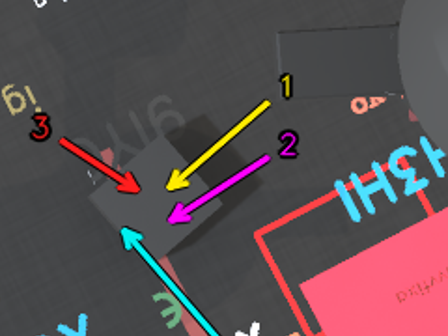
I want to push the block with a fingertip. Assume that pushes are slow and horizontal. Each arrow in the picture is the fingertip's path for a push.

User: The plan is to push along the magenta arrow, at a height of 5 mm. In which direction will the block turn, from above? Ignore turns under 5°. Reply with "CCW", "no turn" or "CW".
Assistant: CW
